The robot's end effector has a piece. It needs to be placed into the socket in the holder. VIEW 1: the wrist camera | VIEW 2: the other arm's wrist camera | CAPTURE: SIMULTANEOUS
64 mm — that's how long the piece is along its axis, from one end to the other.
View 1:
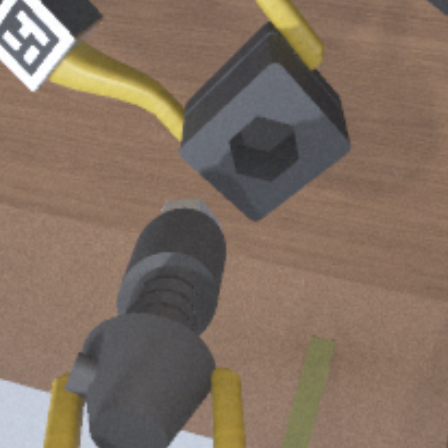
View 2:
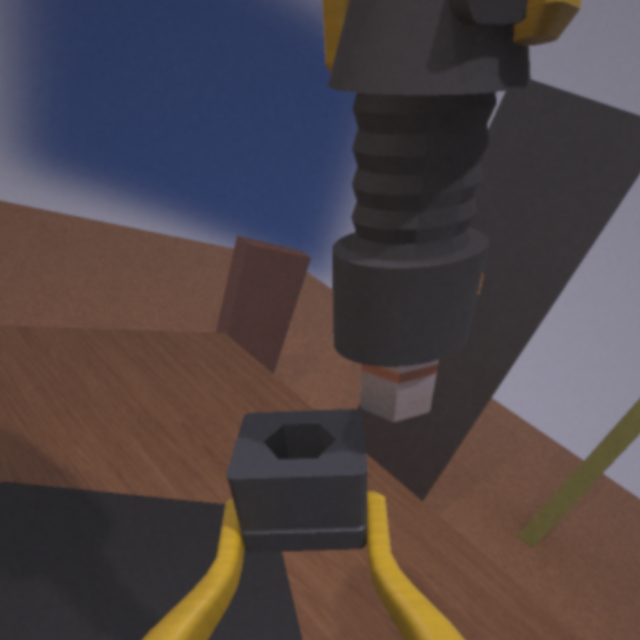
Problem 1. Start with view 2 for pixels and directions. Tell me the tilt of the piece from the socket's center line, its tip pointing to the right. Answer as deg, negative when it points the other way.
-1
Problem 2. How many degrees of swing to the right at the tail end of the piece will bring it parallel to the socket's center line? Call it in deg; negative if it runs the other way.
-1
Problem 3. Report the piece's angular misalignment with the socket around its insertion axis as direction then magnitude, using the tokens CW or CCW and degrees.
CCW 23
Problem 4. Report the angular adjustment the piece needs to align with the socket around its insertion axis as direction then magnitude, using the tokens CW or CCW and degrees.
CW 23
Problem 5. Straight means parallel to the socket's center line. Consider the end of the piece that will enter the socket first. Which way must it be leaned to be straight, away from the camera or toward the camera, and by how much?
Toward the camera, 6°
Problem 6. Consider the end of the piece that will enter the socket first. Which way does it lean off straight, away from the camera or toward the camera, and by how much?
Away from the camera, 6°
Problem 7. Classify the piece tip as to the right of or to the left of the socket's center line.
Right
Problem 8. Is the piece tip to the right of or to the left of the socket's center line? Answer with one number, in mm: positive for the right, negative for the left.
21.1
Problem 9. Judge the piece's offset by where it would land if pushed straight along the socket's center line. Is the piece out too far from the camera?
No
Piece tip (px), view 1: (188, 224)
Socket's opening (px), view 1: (264, 150)
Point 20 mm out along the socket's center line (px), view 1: (266, 200)
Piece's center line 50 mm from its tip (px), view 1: (145, 375)
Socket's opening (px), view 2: (299, 440)
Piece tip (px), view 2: (395, 400)
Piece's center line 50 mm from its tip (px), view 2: (429, 60)
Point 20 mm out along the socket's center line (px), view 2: (290, 356)
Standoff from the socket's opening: 10.9 mm
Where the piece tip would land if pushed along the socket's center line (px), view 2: (392, 444)
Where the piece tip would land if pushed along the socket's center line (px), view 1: (190, 198)
